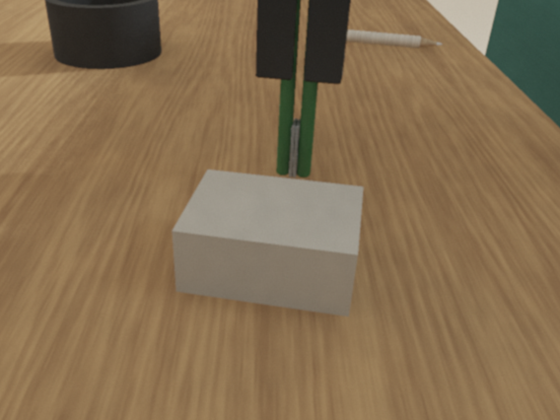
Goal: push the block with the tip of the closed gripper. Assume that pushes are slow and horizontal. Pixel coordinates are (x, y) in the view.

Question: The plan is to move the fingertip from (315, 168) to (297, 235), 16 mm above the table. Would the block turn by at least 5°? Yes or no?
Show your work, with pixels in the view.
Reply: In the view, it goes mostly down.
The center of mass is at (272, 237).
The push's line passes right of the center of mass.
Pushing down, right of the center of mass, turns it clockwise.
Answer: Yes
